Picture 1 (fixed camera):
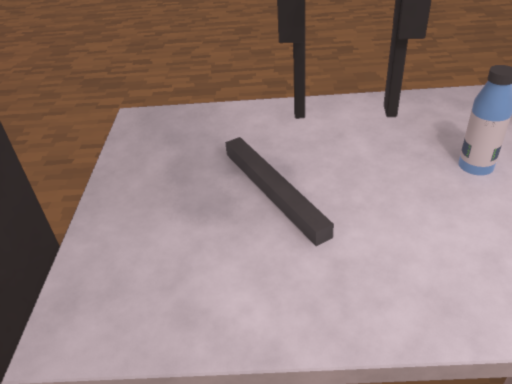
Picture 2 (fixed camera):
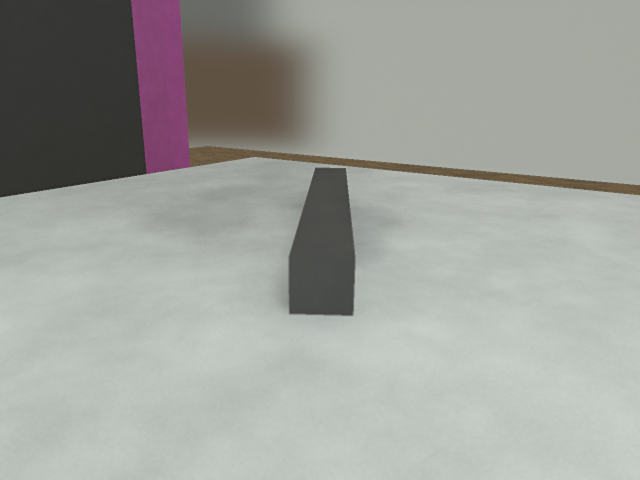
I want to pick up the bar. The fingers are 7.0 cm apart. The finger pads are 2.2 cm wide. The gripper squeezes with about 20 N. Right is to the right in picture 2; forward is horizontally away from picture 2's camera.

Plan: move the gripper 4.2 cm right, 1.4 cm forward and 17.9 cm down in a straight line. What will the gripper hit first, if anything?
The bar
